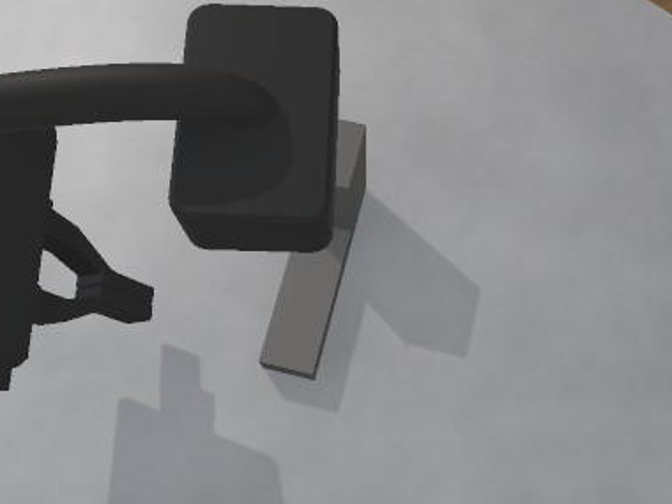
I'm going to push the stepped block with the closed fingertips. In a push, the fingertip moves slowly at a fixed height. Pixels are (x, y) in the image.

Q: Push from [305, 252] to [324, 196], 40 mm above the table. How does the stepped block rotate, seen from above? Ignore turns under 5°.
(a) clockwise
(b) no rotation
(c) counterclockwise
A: b
